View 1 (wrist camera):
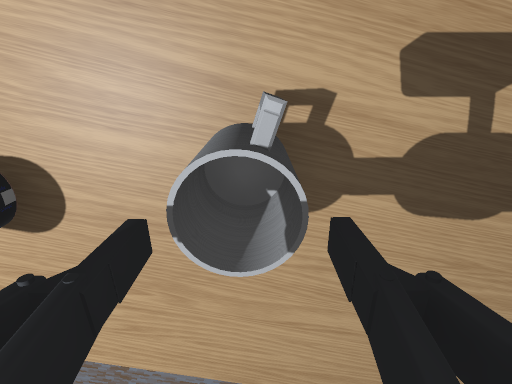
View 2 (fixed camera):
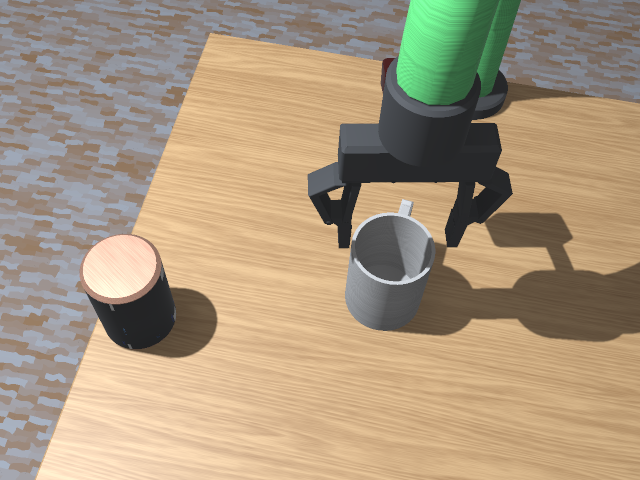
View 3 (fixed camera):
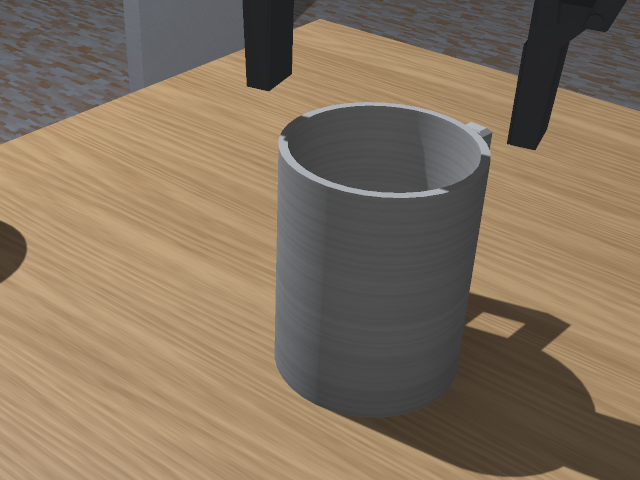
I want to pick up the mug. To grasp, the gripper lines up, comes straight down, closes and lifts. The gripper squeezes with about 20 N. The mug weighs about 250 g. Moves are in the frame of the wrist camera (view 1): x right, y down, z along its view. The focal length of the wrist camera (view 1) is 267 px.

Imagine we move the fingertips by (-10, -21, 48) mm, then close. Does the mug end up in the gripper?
No

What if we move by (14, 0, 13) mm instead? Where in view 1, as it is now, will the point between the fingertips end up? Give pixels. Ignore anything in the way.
(265, 231)

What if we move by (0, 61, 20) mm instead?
(241, 334)
